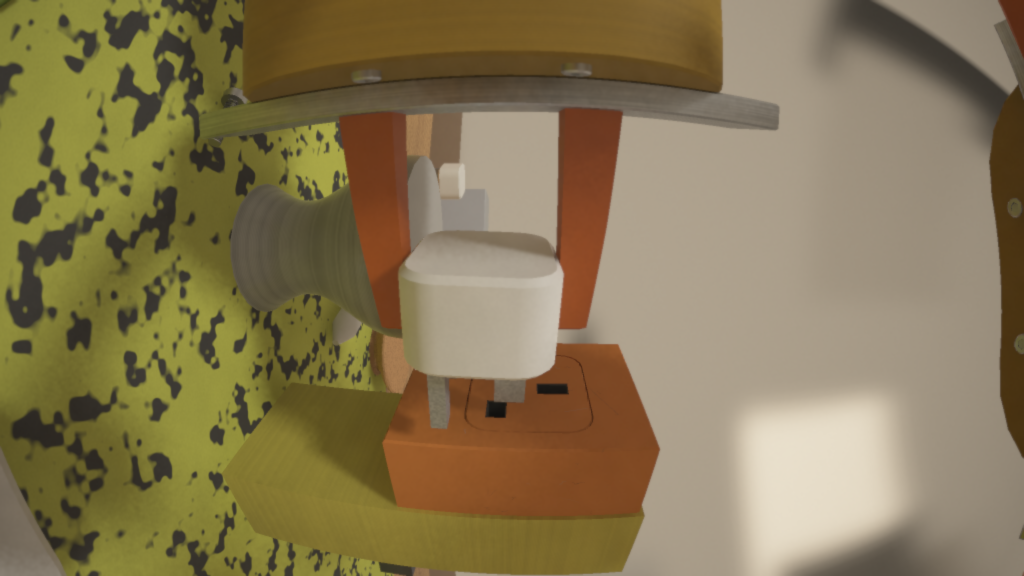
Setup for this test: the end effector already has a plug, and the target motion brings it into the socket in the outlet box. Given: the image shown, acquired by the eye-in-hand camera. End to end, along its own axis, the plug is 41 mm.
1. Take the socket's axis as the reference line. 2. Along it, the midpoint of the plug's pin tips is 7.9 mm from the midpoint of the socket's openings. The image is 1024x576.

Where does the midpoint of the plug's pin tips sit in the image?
(481, 397)
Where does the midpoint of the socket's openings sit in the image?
(528, 388)
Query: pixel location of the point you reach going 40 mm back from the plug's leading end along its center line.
(483, 255)
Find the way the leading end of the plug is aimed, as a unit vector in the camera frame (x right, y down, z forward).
[-0.04, 0.93, 0.37]
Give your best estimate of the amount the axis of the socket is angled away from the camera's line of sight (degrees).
55 degrees
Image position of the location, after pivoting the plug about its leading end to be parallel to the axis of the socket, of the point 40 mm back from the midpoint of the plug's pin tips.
(479, 255)
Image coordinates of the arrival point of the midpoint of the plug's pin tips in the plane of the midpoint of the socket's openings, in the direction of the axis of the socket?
(481, 420)
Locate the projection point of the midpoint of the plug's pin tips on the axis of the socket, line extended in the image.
(529, 367)
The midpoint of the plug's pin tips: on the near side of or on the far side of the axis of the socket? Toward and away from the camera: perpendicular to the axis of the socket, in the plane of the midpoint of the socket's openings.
near side
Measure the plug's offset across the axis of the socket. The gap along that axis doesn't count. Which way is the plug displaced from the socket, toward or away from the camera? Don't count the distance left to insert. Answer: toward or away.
toward
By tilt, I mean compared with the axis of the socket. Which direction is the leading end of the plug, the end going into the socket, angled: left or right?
left
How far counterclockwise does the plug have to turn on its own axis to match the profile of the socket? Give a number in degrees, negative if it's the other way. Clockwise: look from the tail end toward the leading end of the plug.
-2
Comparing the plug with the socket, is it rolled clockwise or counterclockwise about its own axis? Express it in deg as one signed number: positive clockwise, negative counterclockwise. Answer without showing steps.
-2
